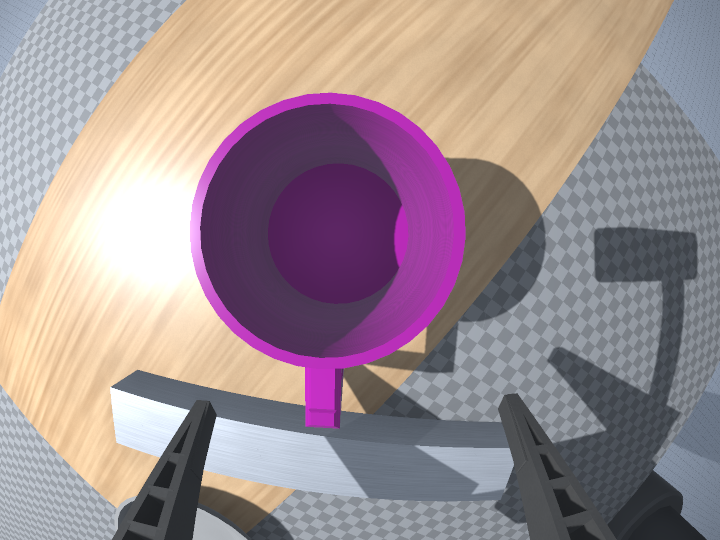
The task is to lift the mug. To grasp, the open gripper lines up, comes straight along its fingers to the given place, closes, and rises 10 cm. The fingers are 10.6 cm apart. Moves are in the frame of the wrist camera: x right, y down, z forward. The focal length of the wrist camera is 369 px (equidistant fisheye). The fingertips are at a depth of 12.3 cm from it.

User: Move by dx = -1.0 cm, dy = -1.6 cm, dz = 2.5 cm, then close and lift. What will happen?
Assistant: It's held firmly, and lifts cleanly.
